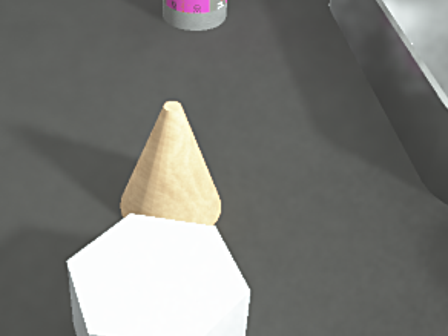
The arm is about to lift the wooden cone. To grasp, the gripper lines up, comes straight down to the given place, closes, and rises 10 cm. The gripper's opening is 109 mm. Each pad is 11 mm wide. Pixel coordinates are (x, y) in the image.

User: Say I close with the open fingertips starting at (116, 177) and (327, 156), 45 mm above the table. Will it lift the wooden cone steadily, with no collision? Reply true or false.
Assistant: false
